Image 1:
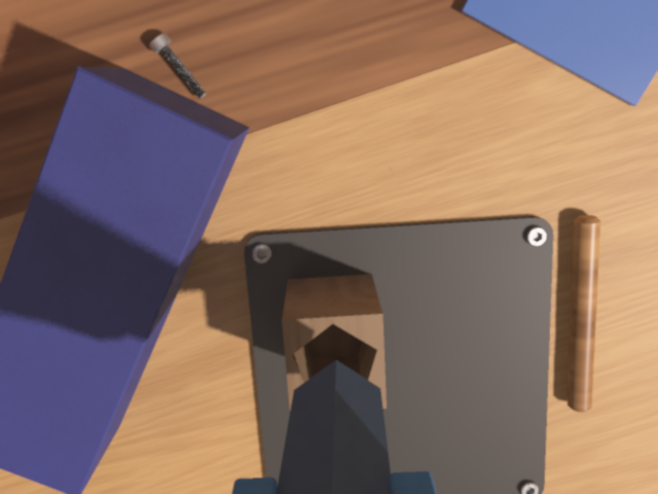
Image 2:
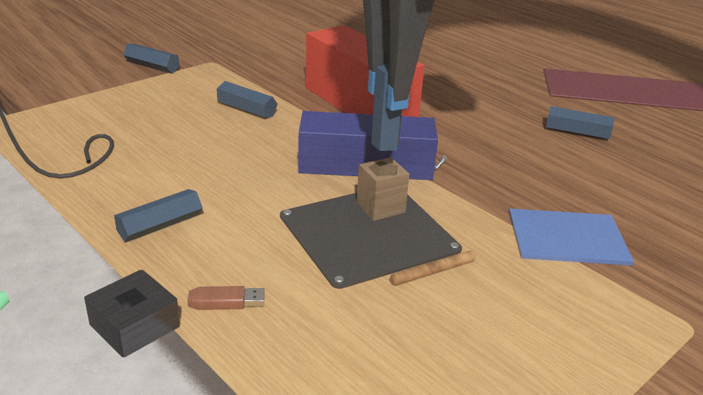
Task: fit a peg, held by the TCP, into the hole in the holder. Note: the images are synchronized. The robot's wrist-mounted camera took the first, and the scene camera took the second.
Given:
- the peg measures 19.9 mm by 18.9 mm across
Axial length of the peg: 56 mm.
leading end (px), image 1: (337, 401)
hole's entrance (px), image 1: (335, 365)
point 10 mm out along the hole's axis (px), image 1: (336, 383)
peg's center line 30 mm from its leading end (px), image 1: (335, 481)
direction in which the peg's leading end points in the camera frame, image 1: [0.03, -0.25, 0.97]
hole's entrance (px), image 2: (384, 168)
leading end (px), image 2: (386, 145)
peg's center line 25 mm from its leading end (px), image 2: (388, 112)
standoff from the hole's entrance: 19 mm
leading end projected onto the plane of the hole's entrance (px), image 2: (384, 168)
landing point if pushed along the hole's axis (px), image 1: (335, 364)

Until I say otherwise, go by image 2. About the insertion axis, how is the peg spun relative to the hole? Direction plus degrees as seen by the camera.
CW 1.6°

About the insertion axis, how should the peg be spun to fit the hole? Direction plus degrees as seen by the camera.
CCW 1.6°

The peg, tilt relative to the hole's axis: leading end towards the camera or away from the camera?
towards

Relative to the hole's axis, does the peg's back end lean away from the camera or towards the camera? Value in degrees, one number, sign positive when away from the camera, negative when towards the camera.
2.5

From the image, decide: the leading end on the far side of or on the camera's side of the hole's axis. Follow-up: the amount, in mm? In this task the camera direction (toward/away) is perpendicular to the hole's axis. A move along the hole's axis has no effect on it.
0 mm
